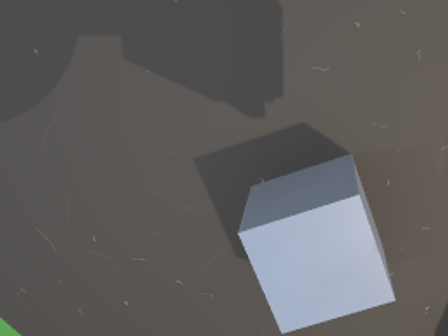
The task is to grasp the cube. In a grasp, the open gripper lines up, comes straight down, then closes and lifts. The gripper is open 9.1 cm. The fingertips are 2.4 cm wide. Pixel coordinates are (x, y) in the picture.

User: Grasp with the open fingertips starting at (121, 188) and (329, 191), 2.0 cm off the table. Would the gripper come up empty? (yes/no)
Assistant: yes
